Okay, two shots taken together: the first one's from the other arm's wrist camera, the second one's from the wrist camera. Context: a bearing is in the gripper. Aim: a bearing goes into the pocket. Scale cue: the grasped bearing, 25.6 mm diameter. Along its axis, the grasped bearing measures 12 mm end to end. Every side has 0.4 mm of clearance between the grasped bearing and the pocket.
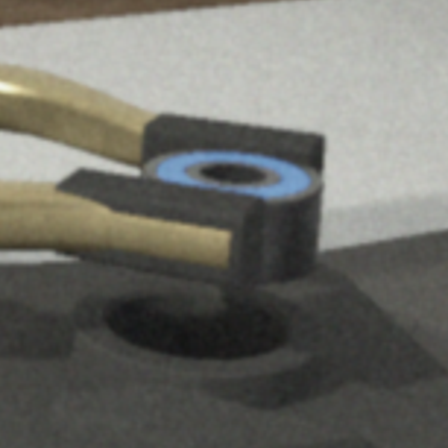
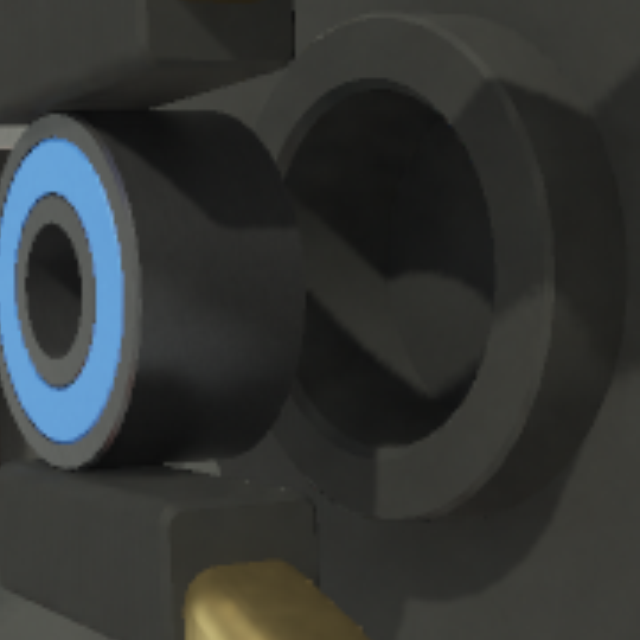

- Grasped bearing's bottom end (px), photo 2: (204, 285)
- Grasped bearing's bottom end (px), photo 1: (226, 253)
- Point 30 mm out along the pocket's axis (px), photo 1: (210, 125)
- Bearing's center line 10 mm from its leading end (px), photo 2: (80, 290)
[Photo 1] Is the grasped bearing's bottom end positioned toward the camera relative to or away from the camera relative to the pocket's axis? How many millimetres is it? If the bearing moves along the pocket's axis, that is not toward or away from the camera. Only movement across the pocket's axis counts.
Toward, 0.3 mm
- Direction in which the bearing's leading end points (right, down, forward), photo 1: [-0.02, 0.96, 0.28]
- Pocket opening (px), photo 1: (196, 321)
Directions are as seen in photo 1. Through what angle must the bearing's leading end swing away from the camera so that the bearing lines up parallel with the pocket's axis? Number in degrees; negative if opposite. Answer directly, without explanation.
0
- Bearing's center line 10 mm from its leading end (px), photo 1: (232, 188)
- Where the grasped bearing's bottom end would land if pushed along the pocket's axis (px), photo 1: (221, 324)
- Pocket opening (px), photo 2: (361, 269)
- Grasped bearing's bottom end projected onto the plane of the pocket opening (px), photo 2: (332, 280)
